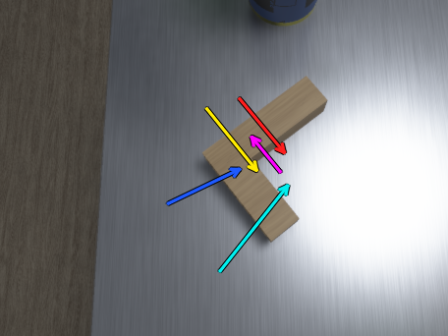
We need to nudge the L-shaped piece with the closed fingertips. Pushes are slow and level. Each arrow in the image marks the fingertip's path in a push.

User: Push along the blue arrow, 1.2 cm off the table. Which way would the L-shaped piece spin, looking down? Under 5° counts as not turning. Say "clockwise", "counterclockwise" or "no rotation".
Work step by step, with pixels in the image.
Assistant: The push goes from (168, 203) to (239, 169).
In the image, it goes mostly right.
The center of mass is at (264, 155).
The push's line passes through the center of mass.
Pushing right, through the center of mass, slides it with almost no turn.
Answer: no rotation
